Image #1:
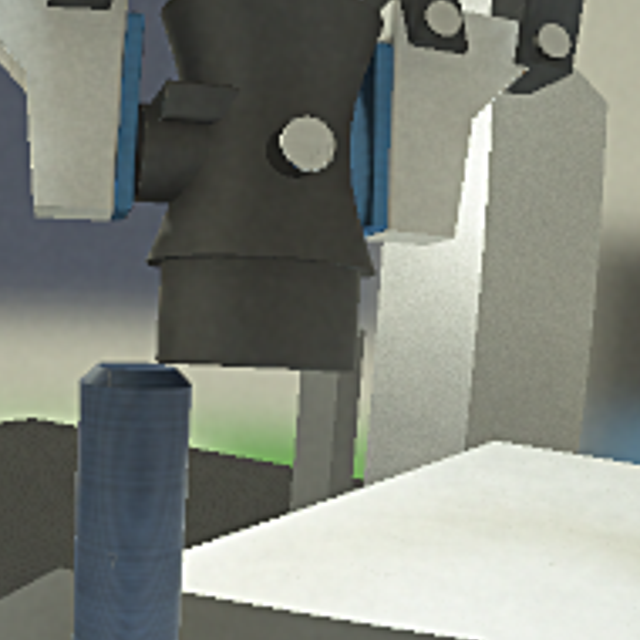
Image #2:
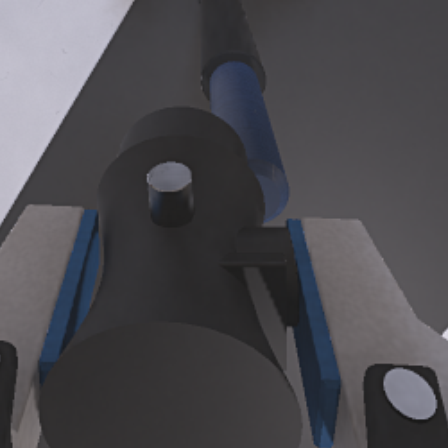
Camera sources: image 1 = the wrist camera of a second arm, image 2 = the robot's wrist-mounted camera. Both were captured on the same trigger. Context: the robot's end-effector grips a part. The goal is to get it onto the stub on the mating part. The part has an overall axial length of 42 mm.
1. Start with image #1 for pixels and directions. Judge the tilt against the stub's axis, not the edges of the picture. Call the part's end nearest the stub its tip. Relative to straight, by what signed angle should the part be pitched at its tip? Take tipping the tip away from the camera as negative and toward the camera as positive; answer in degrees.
-5°
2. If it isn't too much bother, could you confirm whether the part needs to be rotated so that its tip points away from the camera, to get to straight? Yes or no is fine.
Yes
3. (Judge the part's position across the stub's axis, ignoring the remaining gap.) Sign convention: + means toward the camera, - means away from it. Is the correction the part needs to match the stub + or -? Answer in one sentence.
The correction is -.
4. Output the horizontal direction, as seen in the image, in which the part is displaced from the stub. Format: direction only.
right
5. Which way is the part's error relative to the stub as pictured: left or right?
Right
